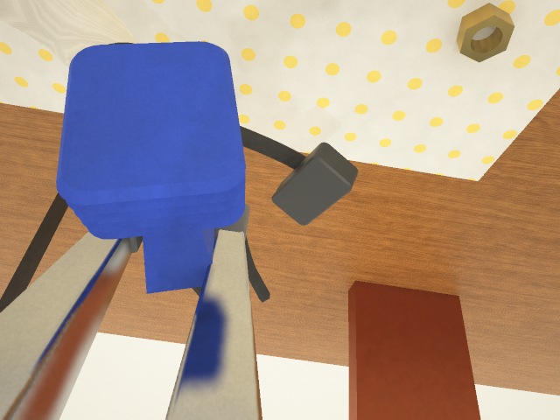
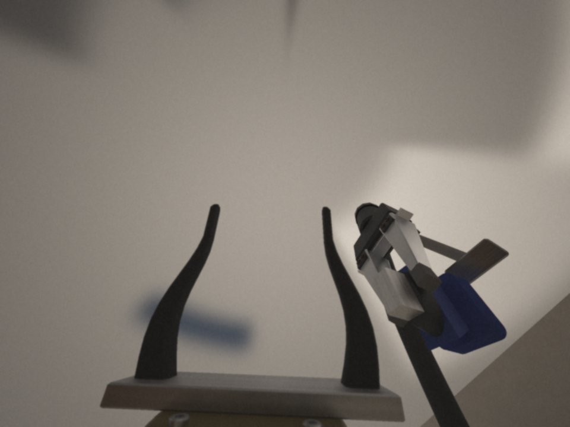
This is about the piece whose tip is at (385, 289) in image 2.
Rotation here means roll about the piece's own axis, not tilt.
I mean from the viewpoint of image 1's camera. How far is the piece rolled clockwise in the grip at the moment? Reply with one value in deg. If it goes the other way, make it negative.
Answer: -15
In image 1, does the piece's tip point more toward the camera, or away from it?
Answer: Away
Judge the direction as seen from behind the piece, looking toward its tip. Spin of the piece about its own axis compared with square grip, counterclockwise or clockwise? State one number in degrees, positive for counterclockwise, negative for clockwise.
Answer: +15
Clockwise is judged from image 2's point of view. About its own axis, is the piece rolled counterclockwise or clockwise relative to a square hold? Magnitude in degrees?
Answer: Clockwise, 15°
